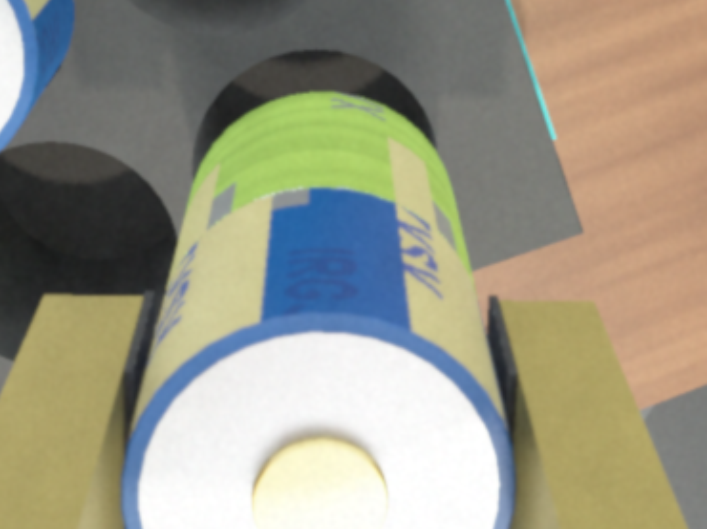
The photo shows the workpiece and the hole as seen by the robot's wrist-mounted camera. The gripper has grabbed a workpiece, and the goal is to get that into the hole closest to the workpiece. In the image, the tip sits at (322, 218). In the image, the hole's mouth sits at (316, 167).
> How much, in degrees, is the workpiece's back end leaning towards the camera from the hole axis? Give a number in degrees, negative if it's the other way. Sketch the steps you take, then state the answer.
Tip at (322, 218)
50 mm back along its center line: (320, 427)
If it were straight, that would be at (320, 427)
The difference has a component of 0.0 px farther from the camera
At about 9.92 px/mm, that's 0.0 / 9.92 = 0.0 mm
Its back end leans asin(0.0 / 50) = 0° that way
Final answer: 0
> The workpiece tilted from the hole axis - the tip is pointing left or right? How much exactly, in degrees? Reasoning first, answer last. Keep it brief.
Tip at (322, 218)
50 mm back along its center line: (320, 427)
If it were straight, that would be at (320, 427)
The difference has a component of 0.0 px left
At about 11.05 px/mm, that's 0.0 / 11.05 = 0.0 mm
Its back end leans asin(0.0 / 50) = 0° that way
Final answer: 0 degrees
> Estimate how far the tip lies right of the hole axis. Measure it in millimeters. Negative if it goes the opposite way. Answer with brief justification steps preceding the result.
Tip at (322, 218), hole at (316, 167)
Gap along the axis ≈ 17.1 mm
Pushed straight in, it lands at (322, 170)
Its miss has a component of 6.8 px right
Scale that way ≈ 7.39 px/mm
Offset = 6.8 / 7.39 = 0.9 mm
Final answer: 0.9
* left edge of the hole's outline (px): (192, 167)
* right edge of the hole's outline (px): (438, 168)
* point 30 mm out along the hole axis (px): (314, 257)
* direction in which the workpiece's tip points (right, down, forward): [-0.07, -0.25, 0.97]
